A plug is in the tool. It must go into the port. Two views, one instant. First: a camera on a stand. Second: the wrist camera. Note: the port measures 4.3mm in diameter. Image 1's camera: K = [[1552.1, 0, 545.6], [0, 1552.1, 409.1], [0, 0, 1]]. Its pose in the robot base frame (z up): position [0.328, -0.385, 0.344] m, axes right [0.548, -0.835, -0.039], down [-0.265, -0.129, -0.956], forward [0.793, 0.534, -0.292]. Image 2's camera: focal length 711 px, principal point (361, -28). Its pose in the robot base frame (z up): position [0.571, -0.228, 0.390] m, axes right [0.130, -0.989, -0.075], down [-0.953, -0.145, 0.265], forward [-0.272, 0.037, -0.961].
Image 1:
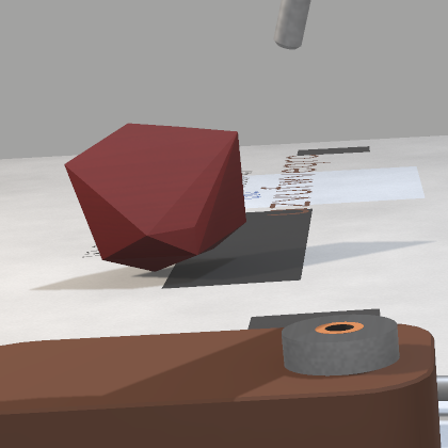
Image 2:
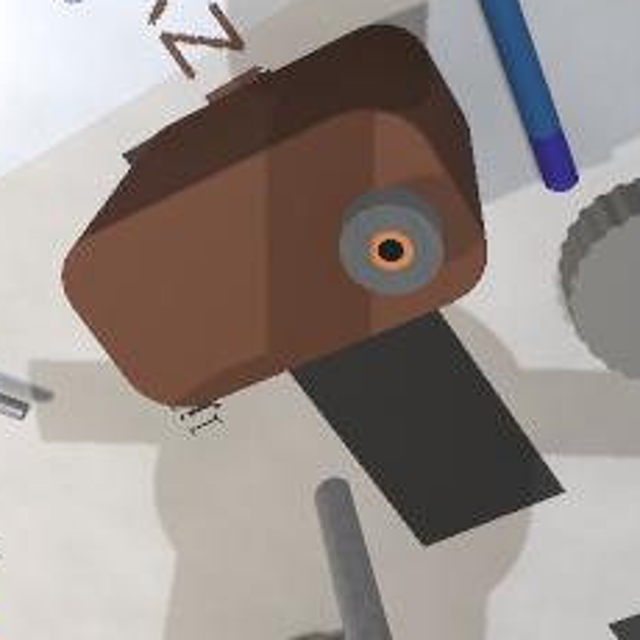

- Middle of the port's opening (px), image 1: (339, 328)
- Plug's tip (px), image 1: (286, 46)
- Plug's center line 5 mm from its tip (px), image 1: (293, 11)
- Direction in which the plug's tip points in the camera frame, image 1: [-0.27, 0.86, 0.43]
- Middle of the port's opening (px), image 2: (390, 250)
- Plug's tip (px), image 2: (330, 487)
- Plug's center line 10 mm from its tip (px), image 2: (355, 585)
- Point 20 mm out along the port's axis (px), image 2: (385, 344)
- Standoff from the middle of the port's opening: 0.041 m
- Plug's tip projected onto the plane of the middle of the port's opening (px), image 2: (359, 248)
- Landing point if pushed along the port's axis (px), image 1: (310, 325)

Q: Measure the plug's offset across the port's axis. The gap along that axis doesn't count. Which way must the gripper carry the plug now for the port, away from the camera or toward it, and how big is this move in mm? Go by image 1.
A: Toward the camera, 3 mm.

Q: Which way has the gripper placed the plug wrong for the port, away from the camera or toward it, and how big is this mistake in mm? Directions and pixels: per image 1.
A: Away from the camera, 3 mm.

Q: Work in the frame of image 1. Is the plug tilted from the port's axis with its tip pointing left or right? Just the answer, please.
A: Left

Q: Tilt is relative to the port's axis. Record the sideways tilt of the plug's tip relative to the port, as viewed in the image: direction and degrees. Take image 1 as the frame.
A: Left, 16°

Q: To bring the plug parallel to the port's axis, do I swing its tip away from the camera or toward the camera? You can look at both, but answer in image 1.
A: Toward

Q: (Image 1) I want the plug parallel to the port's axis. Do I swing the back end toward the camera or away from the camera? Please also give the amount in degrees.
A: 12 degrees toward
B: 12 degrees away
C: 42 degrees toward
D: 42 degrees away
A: B
